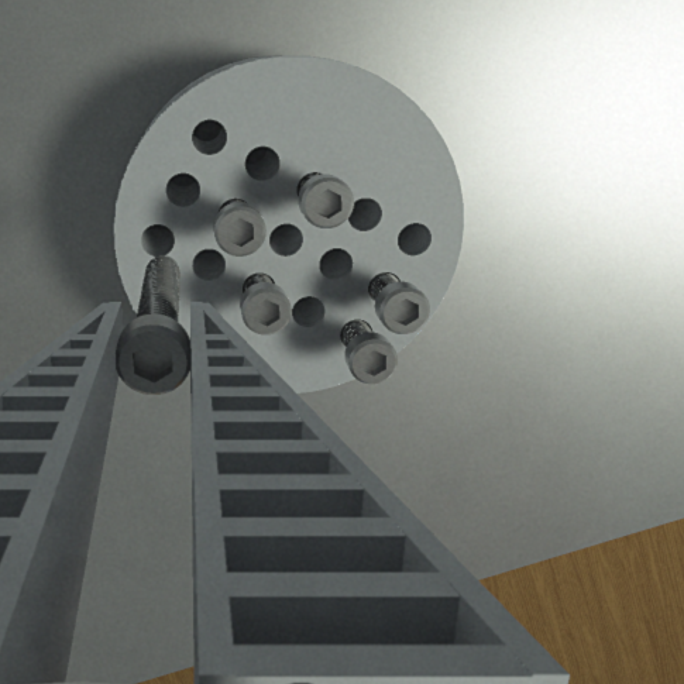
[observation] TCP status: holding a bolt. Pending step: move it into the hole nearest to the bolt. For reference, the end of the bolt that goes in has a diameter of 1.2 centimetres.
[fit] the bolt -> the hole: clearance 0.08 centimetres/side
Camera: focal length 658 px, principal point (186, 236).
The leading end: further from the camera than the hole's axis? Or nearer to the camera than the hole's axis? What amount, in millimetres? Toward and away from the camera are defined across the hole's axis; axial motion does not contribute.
nearer, 0.5 mm
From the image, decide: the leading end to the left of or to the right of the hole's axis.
right
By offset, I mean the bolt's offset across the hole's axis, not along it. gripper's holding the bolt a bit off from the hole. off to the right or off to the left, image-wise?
to the right
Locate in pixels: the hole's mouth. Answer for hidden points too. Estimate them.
(157, 240)
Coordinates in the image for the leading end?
(162, 271)
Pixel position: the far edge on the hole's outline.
(155, 256)
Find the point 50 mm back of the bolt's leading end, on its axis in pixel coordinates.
(156, 330)
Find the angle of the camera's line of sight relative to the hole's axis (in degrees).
15.8°
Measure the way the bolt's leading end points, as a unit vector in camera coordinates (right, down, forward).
[0.00, -0.26, 0.96]
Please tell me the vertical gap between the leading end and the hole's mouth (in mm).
38.9 mm
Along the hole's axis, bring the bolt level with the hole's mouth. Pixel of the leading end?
(166, 240)
